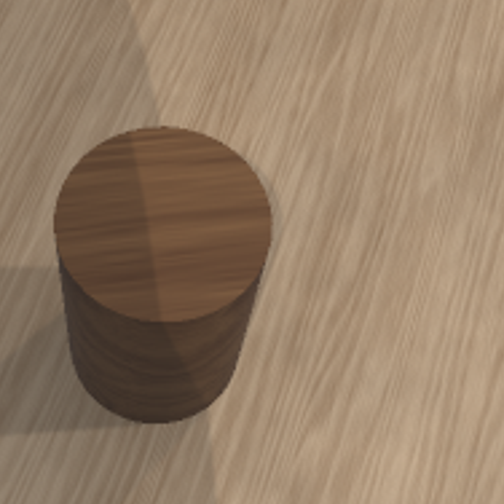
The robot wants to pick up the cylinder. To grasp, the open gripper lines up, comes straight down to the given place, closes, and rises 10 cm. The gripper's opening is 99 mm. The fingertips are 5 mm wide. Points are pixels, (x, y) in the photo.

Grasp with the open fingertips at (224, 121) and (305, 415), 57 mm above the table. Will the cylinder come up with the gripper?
No.
